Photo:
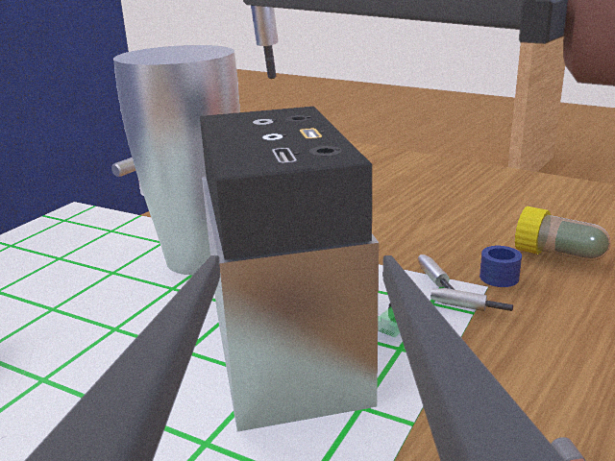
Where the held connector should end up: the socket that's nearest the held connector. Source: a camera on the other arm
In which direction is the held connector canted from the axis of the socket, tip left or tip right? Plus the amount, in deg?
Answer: 4° right

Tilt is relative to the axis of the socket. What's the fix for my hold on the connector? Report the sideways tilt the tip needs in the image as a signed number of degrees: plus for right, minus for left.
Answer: -4°

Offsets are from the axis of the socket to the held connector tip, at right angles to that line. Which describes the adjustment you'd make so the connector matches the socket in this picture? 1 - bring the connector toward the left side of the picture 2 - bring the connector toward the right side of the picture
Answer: 1

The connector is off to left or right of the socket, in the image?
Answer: Right

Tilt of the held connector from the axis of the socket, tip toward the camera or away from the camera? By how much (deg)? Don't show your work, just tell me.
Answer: 7° away
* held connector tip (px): (272, 78)
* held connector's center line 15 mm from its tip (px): (267, 40)
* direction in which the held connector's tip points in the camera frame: [0.11, 0.85, 0.52]
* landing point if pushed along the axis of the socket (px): (275, 136)
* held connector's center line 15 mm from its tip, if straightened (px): (269, 39)
